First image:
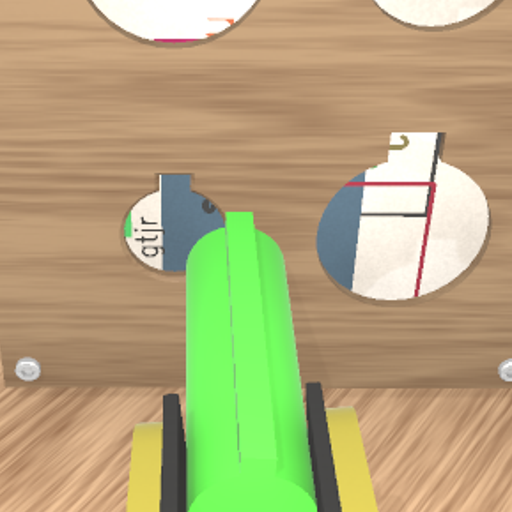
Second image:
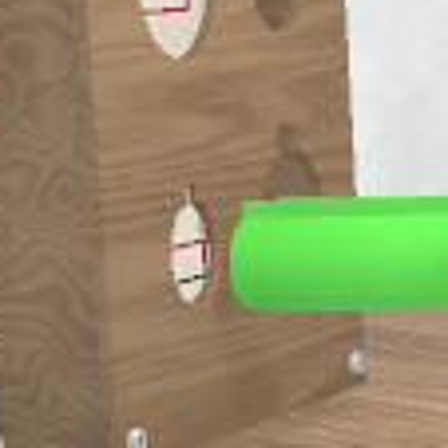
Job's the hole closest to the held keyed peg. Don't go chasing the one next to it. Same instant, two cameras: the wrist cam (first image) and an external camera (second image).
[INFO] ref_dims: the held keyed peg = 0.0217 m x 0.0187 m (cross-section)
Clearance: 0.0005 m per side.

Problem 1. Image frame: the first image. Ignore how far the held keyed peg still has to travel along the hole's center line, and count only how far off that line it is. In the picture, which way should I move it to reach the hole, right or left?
left
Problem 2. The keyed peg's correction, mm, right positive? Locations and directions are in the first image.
-11 mm
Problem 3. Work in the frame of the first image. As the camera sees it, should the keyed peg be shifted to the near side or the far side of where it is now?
the near side
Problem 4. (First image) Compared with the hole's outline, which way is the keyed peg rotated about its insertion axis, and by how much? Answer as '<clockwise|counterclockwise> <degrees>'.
clockwise 2
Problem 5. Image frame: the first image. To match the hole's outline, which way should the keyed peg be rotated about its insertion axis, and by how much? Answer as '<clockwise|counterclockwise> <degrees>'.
counterclockwise 2
